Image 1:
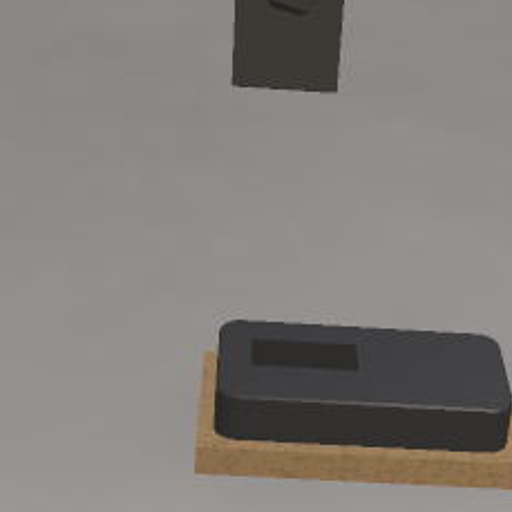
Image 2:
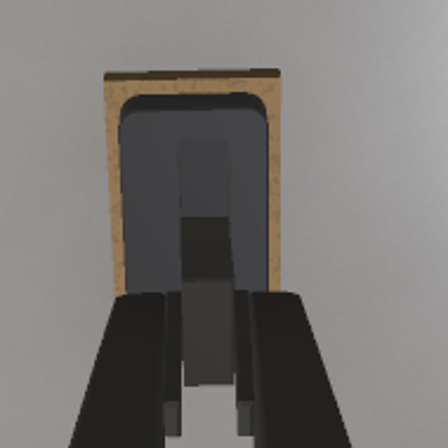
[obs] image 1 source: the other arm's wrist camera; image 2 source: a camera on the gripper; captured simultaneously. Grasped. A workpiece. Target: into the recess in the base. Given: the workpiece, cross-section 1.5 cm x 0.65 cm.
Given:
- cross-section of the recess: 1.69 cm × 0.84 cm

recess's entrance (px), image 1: (304, 354)
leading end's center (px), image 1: (284, 82)
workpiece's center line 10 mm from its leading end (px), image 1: (288, 15)
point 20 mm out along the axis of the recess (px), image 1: (313, 241)
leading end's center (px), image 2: (204, 266)
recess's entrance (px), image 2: (204, 187)
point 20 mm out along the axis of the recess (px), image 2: (206, 235)
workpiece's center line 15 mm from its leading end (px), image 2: (207, 314)
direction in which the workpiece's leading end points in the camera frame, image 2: [-0.02, -0.45, 0.89]
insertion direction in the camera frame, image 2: [-0.01, -0.46, 0.89]
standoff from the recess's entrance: 45 mm
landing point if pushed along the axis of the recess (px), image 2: (201, 152)
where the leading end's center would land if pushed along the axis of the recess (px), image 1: (265, 353)

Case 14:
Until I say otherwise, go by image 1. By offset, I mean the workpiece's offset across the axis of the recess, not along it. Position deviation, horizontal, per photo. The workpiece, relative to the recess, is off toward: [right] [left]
Left

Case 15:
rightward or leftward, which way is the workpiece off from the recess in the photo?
leftward

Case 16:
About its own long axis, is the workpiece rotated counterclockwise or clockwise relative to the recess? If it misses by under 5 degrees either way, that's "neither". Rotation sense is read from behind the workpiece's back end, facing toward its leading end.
neither

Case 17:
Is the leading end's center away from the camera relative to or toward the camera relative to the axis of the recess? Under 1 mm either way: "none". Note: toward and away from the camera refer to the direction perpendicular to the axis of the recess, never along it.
none
